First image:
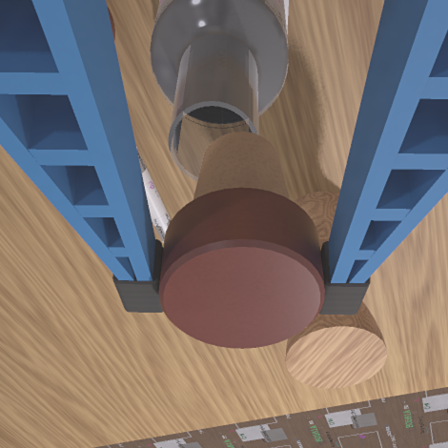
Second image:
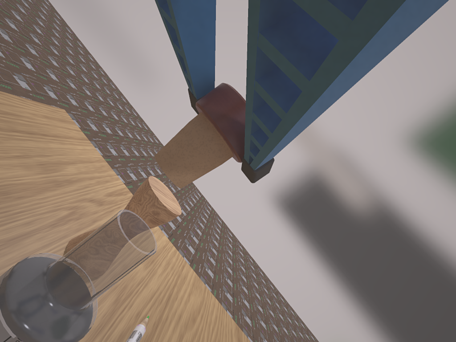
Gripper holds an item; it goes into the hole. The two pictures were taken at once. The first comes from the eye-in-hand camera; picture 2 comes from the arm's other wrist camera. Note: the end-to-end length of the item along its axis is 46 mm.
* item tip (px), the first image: (241, 165)
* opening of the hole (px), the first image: (213, 145)
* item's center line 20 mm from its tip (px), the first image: (241, 218)
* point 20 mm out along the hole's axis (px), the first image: (211, 182)
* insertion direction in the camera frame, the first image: [0.01, -0.79, 0.61]
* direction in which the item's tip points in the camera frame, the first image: [0.00, -0.84, 0.55]
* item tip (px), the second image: (168, 172)
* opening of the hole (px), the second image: (138, 231)
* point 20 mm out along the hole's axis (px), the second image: (167, 208)
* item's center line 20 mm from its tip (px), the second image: (201, 146)
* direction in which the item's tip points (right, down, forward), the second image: [-0.79, 0.61, -0.03]
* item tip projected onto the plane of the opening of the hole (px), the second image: (112, 216)
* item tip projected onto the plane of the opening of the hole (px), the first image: (242, 98)

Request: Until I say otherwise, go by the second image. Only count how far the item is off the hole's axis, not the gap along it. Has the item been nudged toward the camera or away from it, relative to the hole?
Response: Toward it

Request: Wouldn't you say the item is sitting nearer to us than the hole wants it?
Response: Yes

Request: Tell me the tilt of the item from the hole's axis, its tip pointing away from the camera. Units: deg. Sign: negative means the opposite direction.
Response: -4

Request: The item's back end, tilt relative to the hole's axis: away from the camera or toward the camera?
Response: away
